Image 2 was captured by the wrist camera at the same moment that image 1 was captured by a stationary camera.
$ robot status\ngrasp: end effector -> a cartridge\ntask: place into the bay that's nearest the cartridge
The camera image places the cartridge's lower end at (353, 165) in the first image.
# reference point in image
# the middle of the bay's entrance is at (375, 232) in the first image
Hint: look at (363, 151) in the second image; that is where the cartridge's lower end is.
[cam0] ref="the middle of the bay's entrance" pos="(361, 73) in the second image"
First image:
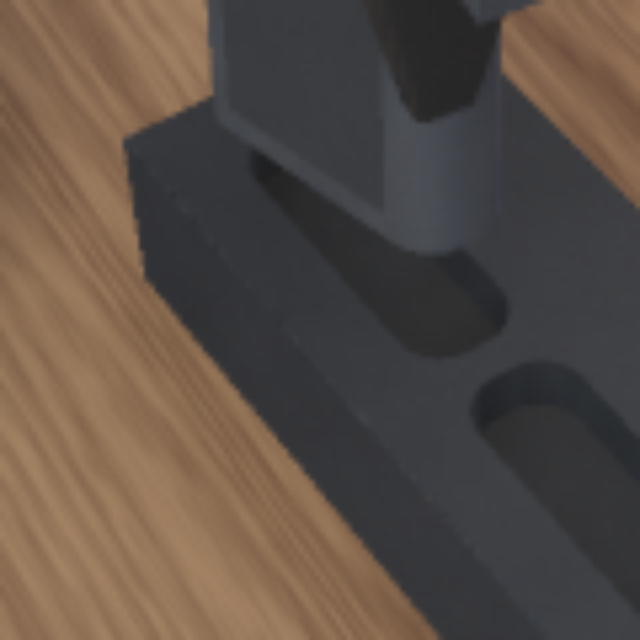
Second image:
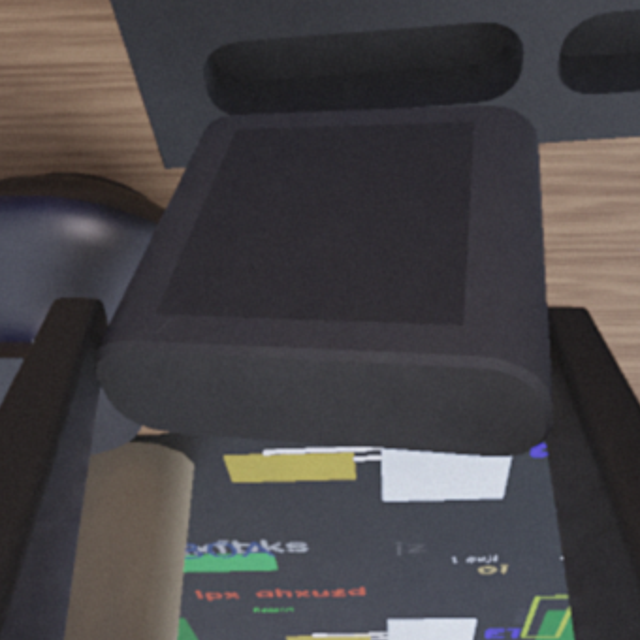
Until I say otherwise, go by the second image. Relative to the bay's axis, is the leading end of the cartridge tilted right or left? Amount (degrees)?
right, 11°
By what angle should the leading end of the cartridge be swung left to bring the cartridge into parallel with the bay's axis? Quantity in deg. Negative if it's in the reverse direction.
11
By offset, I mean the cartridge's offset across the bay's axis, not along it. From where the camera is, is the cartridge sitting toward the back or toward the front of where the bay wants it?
back
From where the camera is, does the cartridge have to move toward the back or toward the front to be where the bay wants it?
front
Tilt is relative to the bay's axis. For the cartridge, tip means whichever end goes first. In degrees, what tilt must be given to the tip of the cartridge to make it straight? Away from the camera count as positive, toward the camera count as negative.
-8°
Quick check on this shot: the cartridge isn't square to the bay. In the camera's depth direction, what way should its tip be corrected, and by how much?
Toward the camera, 8°
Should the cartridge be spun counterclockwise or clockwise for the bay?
Clockwise
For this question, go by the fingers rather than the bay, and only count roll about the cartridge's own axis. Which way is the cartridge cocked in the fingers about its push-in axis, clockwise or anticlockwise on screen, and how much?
anticlockwise, 13°
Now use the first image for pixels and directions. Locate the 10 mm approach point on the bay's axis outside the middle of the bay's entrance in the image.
(373, 189)
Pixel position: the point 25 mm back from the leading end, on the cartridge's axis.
(348, 24)
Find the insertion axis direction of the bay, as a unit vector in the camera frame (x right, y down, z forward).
[0.02, 0.60, 0.80]
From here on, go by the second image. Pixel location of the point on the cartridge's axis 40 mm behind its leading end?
(320, 344)
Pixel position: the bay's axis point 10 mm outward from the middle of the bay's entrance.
(364, 111)
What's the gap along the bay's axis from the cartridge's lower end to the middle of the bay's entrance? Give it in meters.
0.0168 m
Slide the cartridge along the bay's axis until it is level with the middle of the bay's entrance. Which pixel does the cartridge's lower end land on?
(359, 85)
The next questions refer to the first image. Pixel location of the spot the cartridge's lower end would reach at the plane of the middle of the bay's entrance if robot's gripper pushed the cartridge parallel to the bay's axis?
(357, 237)
